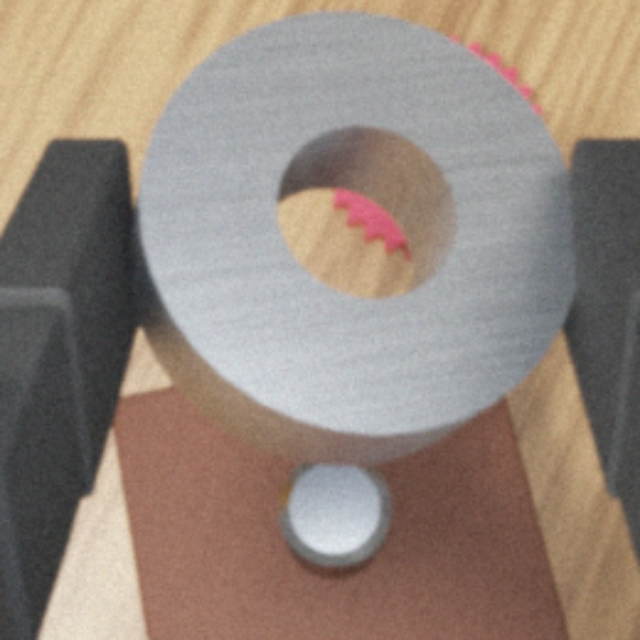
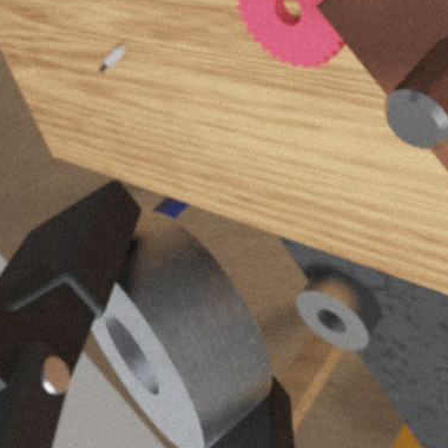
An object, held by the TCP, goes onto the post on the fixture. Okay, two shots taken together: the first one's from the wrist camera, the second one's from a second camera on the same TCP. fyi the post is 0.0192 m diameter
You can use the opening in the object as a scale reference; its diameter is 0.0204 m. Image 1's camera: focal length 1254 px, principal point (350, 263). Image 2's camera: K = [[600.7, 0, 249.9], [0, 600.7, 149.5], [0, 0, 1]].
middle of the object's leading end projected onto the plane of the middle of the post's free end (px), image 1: (334, 391)
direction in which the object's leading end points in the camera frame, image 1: [-0.23, 0.33, 0.92]
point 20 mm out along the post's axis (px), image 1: (334, 487)
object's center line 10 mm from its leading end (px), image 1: (351, 237)
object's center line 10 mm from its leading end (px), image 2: (162, 330)
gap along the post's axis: 67 mm
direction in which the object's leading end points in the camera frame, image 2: [0.74, -0.43, 0.52]
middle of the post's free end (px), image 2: (412, 125)
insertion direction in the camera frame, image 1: [-0.01, 0.33, 0.94]
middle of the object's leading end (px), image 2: (198, 305)
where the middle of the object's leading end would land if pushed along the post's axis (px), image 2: (357, 131)

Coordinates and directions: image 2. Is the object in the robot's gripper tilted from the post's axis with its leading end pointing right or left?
right

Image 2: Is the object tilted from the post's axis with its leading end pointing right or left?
right
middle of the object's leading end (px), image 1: (332, 265)

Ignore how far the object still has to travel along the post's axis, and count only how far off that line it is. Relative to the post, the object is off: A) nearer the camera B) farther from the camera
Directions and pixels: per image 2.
B
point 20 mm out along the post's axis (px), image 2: (370, 174)

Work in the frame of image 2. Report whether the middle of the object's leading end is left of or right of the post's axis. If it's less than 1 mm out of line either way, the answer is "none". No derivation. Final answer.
left

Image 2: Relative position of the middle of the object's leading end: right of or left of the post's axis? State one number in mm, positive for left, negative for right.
10
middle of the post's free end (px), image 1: (334, 506)

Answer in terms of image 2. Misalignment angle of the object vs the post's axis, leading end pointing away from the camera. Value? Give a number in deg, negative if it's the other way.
5.7
